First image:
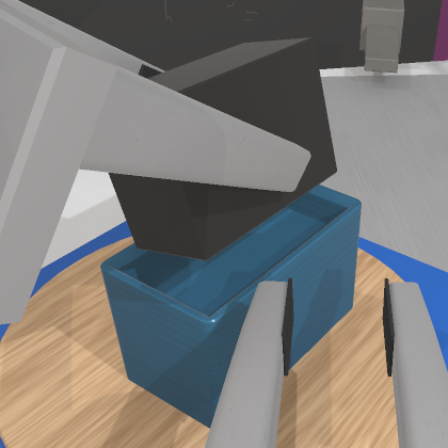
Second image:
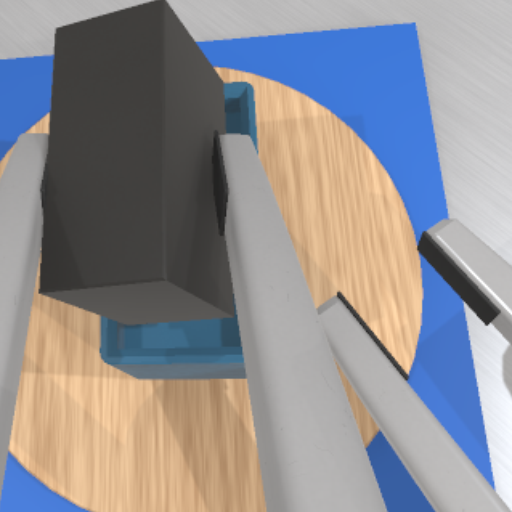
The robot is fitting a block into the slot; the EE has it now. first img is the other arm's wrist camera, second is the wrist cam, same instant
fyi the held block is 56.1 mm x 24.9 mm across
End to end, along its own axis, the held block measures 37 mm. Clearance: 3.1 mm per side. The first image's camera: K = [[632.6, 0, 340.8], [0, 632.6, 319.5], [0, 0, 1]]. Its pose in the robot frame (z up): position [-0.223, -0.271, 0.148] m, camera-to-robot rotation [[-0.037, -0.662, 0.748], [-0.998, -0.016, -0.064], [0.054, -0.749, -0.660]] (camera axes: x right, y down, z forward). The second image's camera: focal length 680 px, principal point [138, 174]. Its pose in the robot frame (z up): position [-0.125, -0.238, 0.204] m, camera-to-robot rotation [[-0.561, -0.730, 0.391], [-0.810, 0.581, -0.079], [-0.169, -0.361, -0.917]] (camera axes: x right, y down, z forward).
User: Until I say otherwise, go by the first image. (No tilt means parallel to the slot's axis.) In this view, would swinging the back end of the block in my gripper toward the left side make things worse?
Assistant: Yes
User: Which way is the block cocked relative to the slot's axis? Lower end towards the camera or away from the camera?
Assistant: towards
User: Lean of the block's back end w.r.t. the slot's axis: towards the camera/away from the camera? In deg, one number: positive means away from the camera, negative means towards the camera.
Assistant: 11
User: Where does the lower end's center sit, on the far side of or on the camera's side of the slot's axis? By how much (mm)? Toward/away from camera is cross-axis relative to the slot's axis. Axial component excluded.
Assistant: 1 mm to the far side
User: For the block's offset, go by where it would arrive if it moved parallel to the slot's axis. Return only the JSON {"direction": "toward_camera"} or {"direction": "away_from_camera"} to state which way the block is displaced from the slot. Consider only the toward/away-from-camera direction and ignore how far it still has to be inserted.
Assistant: {"direction": "away_from_camera"}
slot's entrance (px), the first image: [242, 230]
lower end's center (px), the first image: [244, 208]
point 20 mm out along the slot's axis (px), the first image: [238, 164]
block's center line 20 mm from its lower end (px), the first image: [224, 136]
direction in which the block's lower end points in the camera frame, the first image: [0.17, 0.83, 0.53]
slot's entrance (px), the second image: [180, 213]
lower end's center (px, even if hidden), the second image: [178, 199]
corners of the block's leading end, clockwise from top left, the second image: [132, 104], [222, 85], [232, 315], [130, 323]
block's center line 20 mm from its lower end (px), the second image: [141, 169]
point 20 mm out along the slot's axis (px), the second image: [170, 184]
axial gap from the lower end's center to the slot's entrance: 6 mm
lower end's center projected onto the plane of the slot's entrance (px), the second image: [181, 208]
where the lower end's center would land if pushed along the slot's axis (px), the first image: [245, 228]
